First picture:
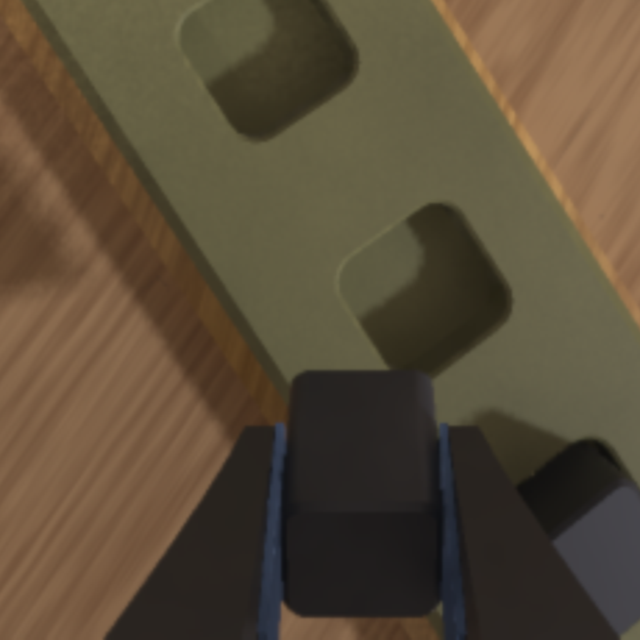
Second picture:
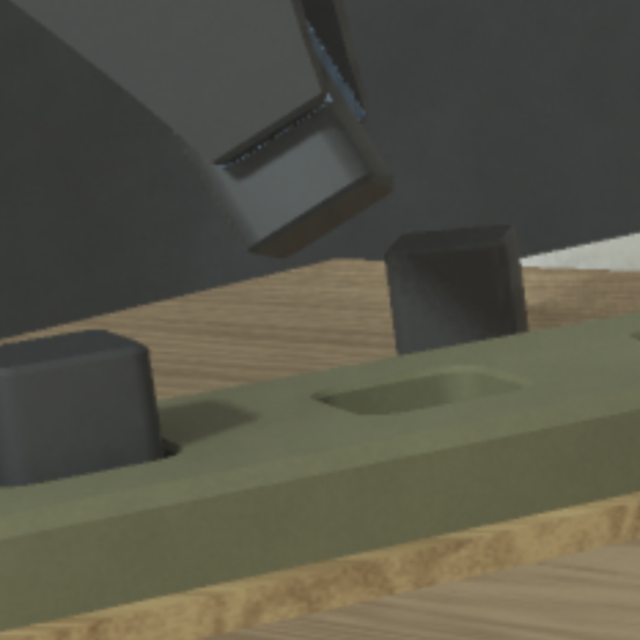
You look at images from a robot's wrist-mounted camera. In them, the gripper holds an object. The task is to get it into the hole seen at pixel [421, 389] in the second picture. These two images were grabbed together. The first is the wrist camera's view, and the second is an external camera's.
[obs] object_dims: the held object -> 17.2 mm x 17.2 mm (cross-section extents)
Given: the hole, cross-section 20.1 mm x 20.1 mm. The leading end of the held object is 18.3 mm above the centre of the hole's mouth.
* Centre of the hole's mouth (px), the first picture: (425, 292)
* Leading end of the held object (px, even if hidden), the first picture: (361, 420)
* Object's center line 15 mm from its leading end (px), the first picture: (361, 523)
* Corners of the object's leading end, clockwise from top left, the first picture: (296, 370), (427, 370), (424, 468), (299, 468)
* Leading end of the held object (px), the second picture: (326, 221)
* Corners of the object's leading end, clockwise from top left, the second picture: (252, 253), (368, 180), (396, 189), (285, 259)
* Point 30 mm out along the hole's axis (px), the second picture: (388, 125)
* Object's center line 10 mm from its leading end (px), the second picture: (280, 148)
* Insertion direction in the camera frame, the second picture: [0.08, 0.97, 0.24]
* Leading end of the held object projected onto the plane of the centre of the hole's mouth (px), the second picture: (346, 374)
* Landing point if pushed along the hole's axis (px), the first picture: (335, 378)
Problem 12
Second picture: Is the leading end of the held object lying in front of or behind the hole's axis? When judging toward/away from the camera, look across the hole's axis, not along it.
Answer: Behind
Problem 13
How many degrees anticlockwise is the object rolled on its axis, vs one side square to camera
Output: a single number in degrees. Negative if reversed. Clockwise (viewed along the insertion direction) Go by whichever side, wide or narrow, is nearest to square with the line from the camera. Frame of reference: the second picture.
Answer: -9
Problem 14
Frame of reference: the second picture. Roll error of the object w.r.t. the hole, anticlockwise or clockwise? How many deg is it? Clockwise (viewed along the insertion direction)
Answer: Clockwise, 30°
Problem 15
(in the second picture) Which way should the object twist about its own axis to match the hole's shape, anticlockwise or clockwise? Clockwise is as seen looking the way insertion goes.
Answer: Anticlockwise
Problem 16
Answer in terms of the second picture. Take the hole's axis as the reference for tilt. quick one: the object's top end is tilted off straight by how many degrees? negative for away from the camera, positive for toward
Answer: -17°
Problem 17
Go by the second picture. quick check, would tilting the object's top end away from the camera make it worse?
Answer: yes
